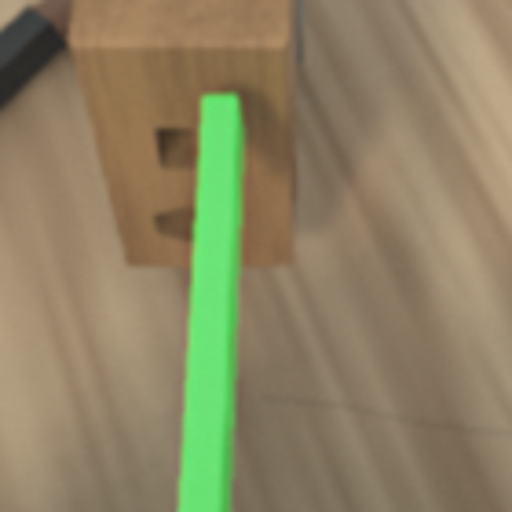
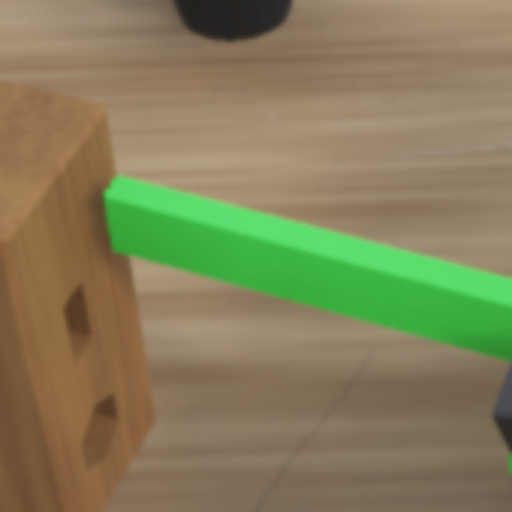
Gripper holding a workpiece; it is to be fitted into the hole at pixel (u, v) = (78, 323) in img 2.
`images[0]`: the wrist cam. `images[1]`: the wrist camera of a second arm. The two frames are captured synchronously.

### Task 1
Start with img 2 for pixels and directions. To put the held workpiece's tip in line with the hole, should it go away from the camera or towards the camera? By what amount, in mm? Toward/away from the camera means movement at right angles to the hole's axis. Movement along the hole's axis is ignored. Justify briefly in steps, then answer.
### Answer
Img 2: tip at (111, 212), hole at (78, 323)
Img 1: tip at (224, 112), hole at (176, 148)
Let g be the gap along the axis, d the offset away from img 2's camera, and s the offset downward in img 2
s ≈ -12.8 mm
In img 2 it looks 0.2 mm out along the axis: 0.91 g + 0.41 d + 0.02 s = 0.2
In img 1 it looks 4.9 mm across the axis (right is positive): 0.75 d - 0.67 s = 4.9
Solving: g = 2.7 mm, d = -4.9 mm
=> Away, 4.9 mm
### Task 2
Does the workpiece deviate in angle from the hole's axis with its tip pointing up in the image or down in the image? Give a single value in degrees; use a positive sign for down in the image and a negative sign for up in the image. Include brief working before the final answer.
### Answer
Tip at (111, 212)
30 mm back along its center line: (371, 283)
If it were straight, that would be at (371, 276)
The difference has a component of 6.3 px down in the image
At about 9.67 px/mm, that's 6.3 / 9.67 = 0.7 mm
Its rear end leans asin(0.7 / 30) = 1° that way, so its tip points up in the image
=> -1
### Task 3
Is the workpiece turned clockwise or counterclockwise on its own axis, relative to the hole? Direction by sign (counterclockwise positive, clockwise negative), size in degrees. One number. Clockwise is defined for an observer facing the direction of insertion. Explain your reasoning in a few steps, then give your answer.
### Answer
Across its tip, its midline runs from (105, 221) to (117, 204)
Matched to the hole, that would run from (105, 220) to (117, 204)
So it's rolled about 2° counterclockwise
=> 2
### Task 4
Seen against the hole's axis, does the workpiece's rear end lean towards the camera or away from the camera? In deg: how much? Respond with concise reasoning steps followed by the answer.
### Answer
If it were straight, the workpiece would be seen about 66° from end-on
It's seen about 67° from end-on
Its rear end leans 67 - 66 = 1° away from the camera, so its tip points towards the camera
=> Away, 1°
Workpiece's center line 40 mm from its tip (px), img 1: (206, 494)
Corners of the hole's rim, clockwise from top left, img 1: (153, 127), (192, 127), (198, 169), (161, 169)
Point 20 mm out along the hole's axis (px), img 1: (164, 310)
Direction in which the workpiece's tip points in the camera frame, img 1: [-0.01, -0.82, 0.57]
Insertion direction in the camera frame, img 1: [-0.01, -0.80, 0.60]
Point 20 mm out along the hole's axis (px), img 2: (242, 368)
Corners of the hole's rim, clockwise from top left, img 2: (81, 280), (92, 339), (75, 365), (62, 307)
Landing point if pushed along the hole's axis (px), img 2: (89, 207)
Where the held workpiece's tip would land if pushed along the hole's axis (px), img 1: (225, 91)
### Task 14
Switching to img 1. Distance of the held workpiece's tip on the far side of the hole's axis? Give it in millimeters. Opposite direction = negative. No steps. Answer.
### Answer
-12.7
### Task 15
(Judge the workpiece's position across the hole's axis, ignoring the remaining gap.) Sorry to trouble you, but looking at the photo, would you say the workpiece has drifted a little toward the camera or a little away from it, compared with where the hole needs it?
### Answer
toward
